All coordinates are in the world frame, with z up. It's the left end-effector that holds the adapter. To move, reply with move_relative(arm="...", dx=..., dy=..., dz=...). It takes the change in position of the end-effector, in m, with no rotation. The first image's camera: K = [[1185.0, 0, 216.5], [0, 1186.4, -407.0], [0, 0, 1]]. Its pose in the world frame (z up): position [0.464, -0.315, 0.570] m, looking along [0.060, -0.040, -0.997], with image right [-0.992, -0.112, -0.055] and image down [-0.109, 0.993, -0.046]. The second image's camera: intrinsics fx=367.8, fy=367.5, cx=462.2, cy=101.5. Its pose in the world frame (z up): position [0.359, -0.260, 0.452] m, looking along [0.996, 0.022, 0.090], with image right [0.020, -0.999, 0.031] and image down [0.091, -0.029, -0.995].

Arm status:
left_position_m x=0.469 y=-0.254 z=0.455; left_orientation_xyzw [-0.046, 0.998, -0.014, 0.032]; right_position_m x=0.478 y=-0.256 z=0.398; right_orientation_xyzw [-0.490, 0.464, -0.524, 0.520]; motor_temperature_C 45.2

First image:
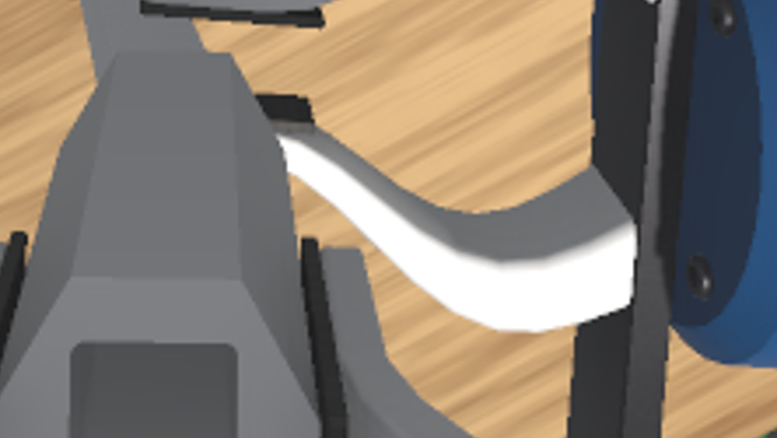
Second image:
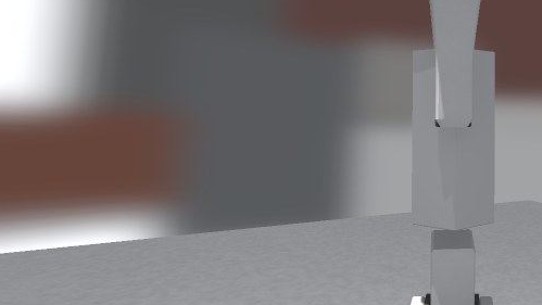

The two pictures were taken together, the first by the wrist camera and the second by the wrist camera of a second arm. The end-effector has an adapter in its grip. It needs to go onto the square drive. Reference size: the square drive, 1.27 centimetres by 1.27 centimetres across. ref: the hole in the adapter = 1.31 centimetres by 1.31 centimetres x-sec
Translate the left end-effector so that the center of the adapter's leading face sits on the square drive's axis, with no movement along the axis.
move_relative(arm="left", dx=0.000, dy=0.000, dz=0.000)
